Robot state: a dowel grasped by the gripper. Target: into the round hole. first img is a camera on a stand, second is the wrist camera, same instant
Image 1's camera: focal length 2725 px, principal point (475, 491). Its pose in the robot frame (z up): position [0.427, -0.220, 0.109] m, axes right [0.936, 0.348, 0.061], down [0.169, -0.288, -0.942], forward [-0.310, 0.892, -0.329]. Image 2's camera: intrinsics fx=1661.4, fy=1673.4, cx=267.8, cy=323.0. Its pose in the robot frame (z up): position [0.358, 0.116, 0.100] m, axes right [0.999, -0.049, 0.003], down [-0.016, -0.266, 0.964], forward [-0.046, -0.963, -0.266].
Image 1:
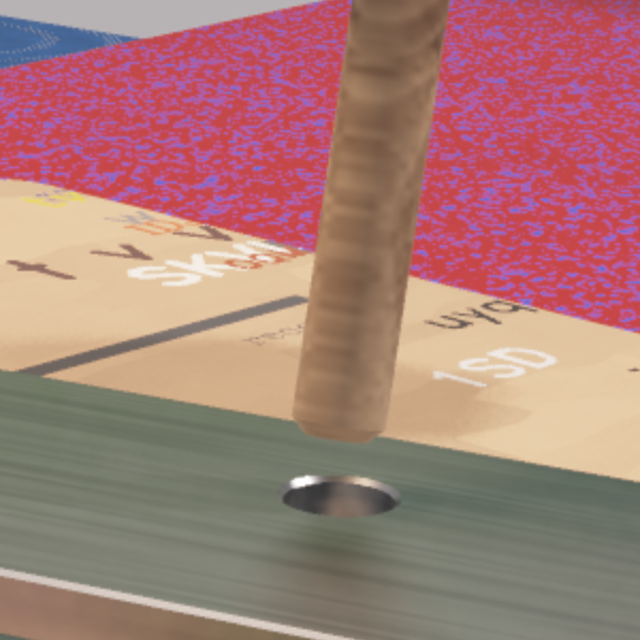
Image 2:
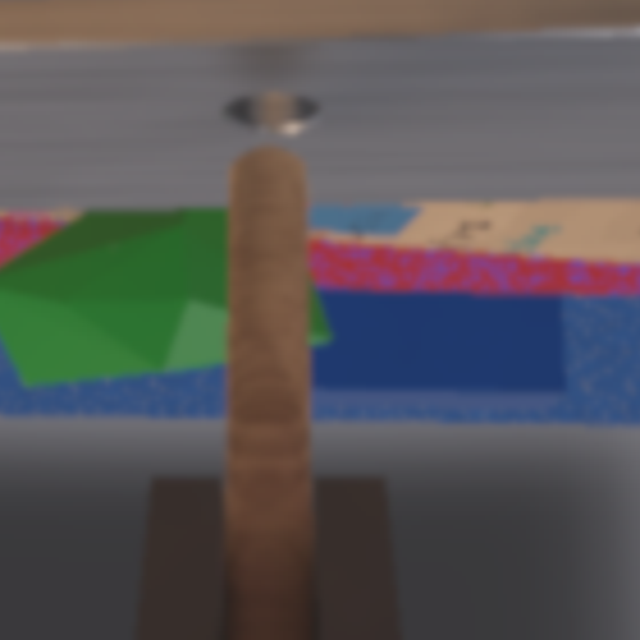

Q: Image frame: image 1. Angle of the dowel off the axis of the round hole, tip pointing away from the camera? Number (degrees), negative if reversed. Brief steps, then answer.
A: If it were straight, the dowel would be seen about 72° from end-on
It's seen about 84° from end-on
Its back end leans 84 - 72 = 12° further from the camera, so its tip points nearer to the camera
So: -12

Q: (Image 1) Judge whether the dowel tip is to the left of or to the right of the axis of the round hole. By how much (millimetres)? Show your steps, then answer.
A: Tip at (336, 437), round hole at (339, 495)
Gap along the axis ≈ 4.8 mm
Pushed straight in, it lands at (333, 495)
Its miss has a component of 5.9 px to the left
Scale that way ≈ 12.75 px/mm
Offset = 5.9 / 12.75 = 0.5 mm
So: 0.5 mm left

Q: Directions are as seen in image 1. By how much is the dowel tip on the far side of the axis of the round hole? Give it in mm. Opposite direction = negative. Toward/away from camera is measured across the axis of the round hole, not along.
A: 0.0

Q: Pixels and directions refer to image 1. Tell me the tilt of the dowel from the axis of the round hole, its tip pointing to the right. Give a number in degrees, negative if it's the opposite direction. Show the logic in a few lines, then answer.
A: Tip at (336, 437)
30 mm back along its center line: (393, 52)
If it were straight, that would be at (354, 54)
The difference has a component of 39.3 px to the right
At about 13.25 px/mm, that's 39.3 / 13.25 = 3.0 mm
Its back end leans asin(3.0 / 30) = 6° that way, so its tip points to the left
So: -6
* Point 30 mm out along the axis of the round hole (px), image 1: (357, 118)
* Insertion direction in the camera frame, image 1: [-0.06, 0.94, 0.33]
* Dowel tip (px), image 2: (268, 161)
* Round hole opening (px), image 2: (272, 113)
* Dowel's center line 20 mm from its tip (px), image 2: (268, 346)
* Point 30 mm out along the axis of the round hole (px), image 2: (273, 420)
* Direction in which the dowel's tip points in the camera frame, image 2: [0.00, -0.87, 0.49]
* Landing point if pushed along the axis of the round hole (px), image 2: (268, 114)
